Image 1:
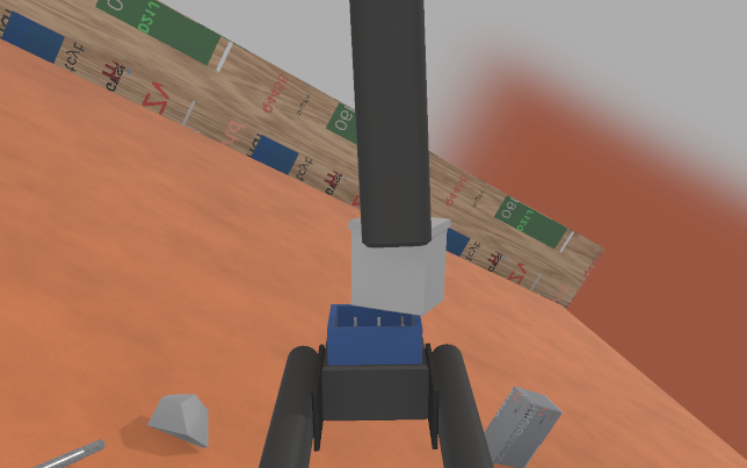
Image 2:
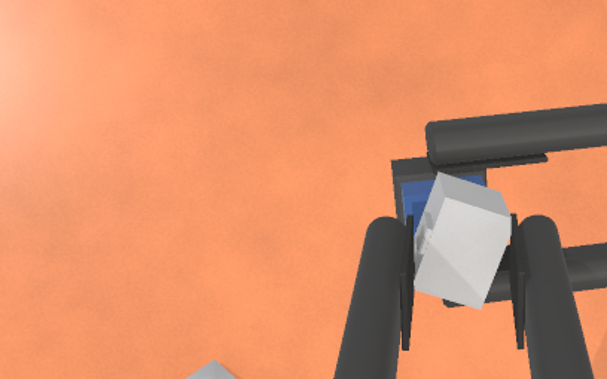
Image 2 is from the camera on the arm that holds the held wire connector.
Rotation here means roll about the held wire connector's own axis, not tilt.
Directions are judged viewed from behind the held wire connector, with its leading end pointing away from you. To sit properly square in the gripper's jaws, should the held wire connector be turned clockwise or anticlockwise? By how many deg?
Anticlockwise, 21 degrees
